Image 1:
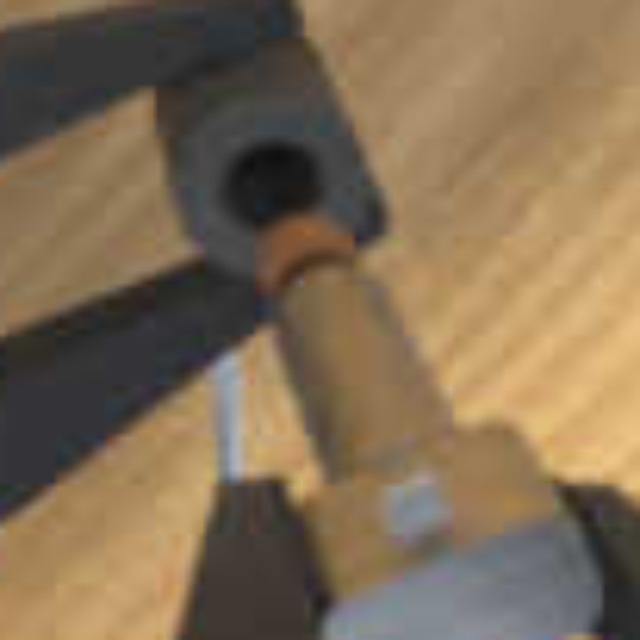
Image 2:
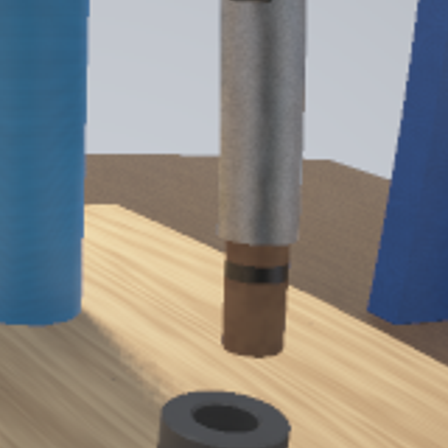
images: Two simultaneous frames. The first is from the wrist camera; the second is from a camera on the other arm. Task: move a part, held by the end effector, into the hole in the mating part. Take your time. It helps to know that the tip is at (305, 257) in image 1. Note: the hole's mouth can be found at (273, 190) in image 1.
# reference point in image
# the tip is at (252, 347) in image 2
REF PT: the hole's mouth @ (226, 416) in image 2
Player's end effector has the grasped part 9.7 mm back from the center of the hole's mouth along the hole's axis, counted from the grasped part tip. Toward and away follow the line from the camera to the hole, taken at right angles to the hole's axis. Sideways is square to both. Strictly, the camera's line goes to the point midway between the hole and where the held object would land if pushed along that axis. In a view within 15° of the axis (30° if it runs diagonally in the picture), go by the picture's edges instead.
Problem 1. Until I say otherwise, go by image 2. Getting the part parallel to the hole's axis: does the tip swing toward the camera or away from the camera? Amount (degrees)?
Away, 1°

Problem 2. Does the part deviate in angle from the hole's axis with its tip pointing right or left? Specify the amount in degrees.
Right, 4°

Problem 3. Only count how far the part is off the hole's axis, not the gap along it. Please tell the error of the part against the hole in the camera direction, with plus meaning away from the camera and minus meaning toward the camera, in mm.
+1 mm

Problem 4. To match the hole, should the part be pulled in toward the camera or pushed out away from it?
Pulled in

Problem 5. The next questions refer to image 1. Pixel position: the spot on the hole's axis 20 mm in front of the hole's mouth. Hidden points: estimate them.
(306, 288)

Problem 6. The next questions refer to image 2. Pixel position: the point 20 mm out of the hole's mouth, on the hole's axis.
(244, 272)

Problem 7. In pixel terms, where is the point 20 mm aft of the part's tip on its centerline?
(259, 196)

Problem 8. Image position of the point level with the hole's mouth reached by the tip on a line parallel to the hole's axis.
(243, 415)

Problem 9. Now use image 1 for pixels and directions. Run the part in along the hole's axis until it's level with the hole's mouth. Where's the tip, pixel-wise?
(288, 211)

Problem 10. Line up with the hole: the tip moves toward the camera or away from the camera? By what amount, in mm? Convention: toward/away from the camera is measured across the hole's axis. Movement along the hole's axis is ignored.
Toward, 2 mm

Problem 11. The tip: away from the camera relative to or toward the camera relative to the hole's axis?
Away
